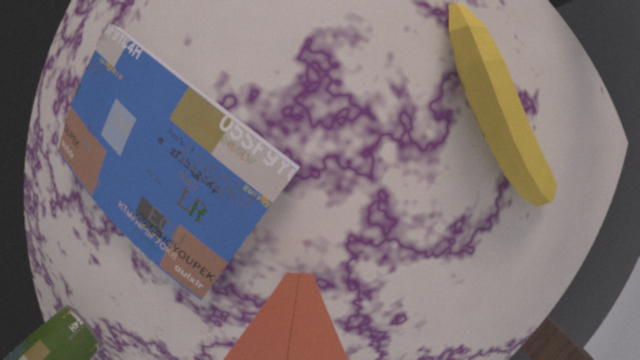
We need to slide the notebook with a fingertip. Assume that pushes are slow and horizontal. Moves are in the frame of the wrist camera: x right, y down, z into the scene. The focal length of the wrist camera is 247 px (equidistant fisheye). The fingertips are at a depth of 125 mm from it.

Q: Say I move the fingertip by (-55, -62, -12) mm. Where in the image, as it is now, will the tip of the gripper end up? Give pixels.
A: (190, 164)

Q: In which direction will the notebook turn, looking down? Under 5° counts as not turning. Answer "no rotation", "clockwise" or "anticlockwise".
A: anticlockwise

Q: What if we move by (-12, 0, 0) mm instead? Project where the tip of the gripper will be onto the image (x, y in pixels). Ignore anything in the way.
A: (277, 279)
